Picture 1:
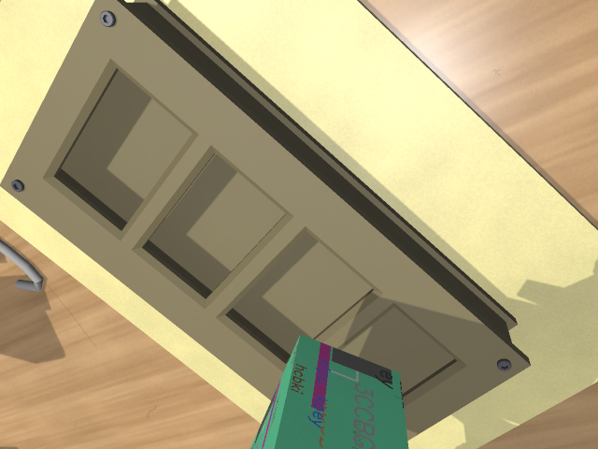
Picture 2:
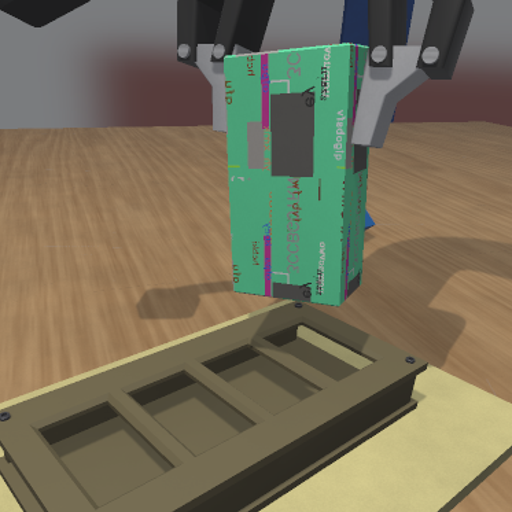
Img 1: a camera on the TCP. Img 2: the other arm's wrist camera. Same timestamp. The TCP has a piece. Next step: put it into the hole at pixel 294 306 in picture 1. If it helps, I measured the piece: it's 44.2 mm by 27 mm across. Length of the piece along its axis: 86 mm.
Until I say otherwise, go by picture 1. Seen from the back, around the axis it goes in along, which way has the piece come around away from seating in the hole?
Counterclockwise
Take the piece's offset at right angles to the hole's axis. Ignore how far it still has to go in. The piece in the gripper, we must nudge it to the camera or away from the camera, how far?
To the camera, 8.0 mm.
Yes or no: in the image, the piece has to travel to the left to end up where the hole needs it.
Yes
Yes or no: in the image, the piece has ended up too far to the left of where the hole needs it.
No
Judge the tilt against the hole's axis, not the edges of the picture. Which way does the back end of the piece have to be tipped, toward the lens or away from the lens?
Away from the lens
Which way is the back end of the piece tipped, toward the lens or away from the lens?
Toward the lens
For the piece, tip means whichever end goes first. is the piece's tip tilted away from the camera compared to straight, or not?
yes
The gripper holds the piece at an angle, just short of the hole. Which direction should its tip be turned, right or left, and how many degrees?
Right, 3 degrees
